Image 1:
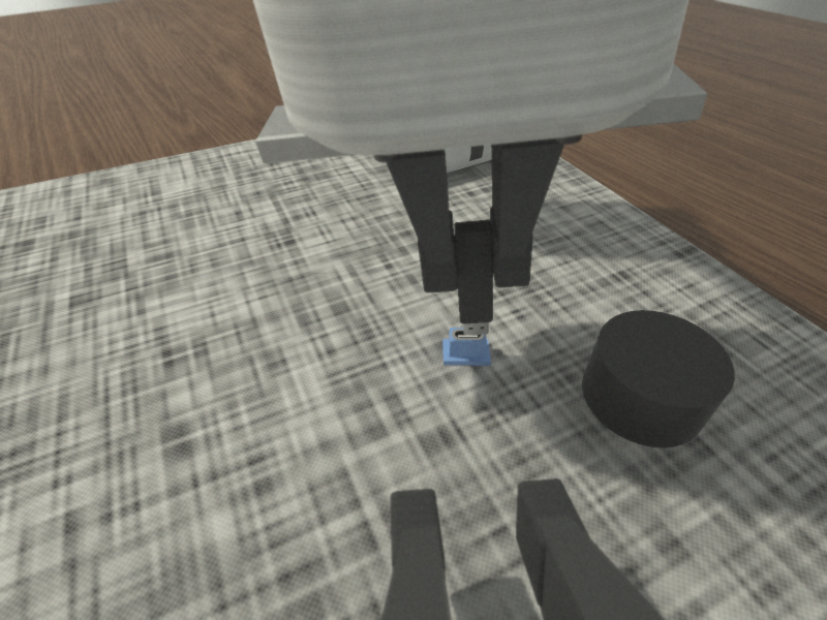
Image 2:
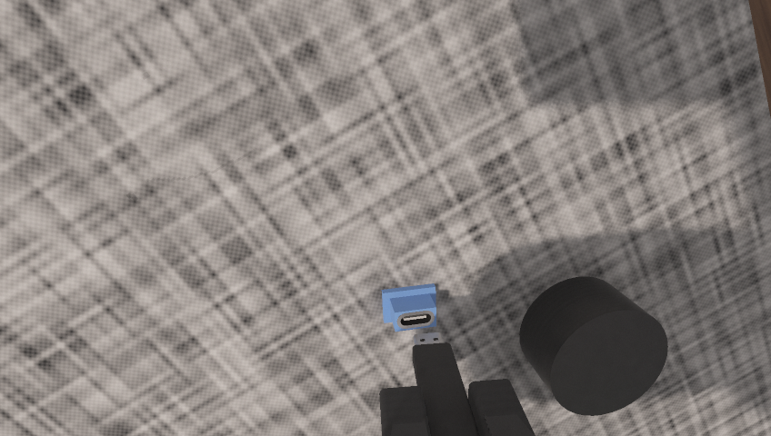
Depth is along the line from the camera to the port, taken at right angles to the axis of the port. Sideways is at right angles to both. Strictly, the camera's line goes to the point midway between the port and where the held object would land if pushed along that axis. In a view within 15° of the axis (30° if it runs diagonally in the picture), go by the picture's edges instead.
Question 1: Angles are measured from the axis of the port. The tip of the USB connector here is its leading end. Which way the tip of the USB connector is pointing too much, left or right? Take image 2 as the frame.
It points too much to the right.
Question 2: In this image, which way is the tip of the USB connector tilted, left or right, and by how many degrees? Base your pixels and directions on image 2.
Right, 6 degrees
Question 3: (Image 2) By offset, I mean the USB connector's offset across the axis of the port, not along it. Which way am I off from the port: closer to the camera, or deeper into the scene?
Deeper into the scene.
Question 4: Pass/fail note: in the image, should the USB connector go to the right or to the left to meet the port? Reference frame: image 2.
To the left
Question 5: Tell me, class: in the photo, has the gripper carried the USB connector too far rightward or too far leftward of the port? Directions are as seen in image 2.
It has carried it too far rightward.
